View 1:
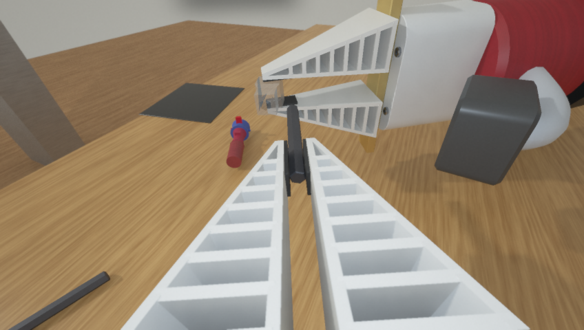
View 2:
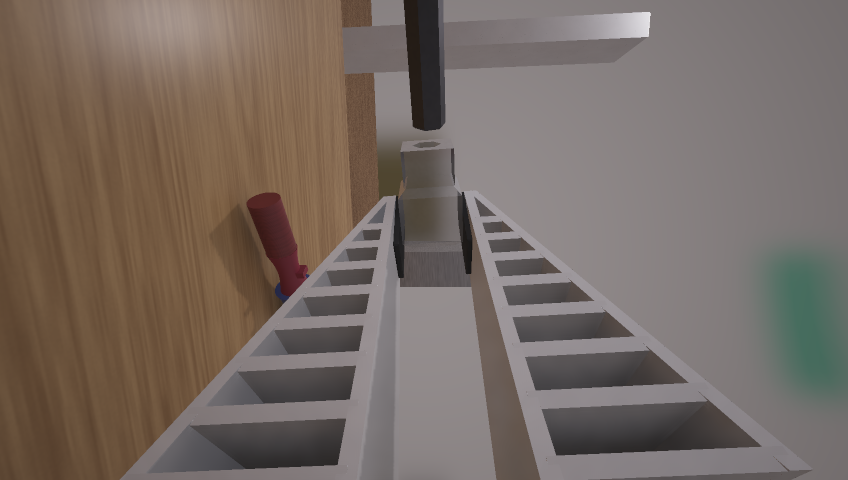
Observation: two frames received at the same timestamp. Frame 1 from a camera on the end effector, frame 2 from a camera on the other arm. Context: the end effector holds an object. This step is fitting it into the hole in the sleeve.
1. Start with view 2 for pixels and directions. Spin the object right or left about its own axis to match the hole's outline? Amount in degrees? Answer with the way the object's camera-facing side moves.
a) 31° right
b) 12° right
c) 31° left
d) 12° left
d
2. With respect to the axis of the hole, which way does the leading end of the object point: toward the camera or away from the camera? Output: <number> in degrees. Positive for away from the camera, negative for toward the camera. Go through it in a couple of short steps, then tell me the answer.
If it were straight, the object would be seen about 81° from end-on
It's seen about 73° from end-on
Its rear end leans 81 - 73 = 8° toward the camera, so its leading end points away from the camera
=> 8
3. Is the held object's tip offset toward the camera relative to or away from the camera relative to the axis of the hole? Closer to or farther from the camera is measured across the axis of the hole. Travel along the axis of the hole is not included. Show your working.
View 2: leading end at [429, 126], hole at [426, 144]
View 1: leading end at [292, 109], hole at [265, 105]
Let g be the gap along the axis, d the offset away from view 2's camera, and s the offset to the right in view 2
s ≈ 0.7 mm
In view 2 it looks 3.2 mm out along the axis: 0.98 g + 0.21 d = 3.2
In view 1 it looks 13.4 mm across the axis (right is positive): -0.89 d - 0.45 s = 13.4
Solving: g = 6.6 mm, d = -15.4 mm
=> toward
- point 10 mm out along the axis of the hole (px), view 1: [262, 114]
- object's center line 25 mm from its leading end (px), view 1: [294, 136]
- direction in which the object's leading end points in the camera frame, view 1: [-0.03, -0.66, 0.75]
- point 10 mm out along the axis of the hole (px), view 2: [423, 97]
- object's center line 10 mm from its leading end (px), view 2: [426, 65]
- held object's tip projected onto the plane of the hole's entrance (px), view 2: [431, 161]
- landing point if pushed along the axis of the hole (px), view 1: [293, 103]
